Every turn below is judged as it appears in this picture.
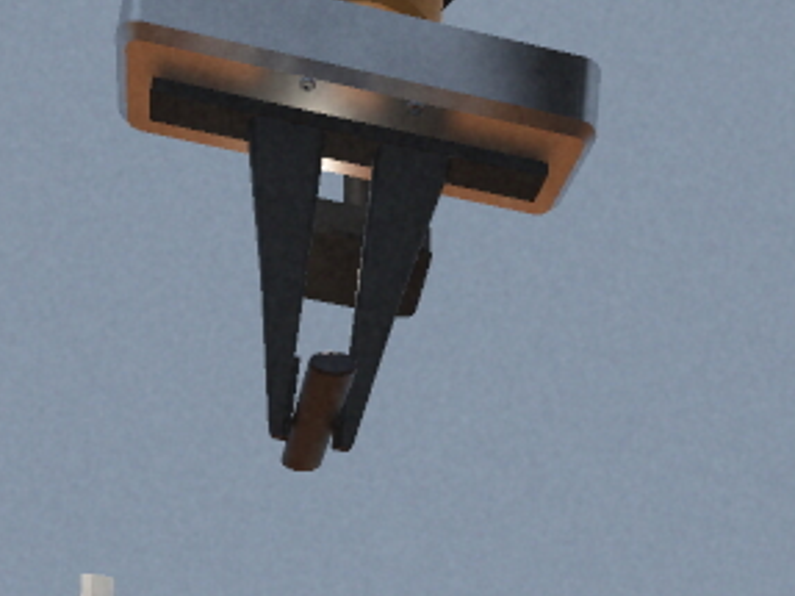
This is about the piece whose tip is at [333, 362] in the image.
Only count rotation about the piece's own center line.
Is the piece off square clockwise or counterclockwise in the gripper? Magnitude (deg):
7° counterclockwise
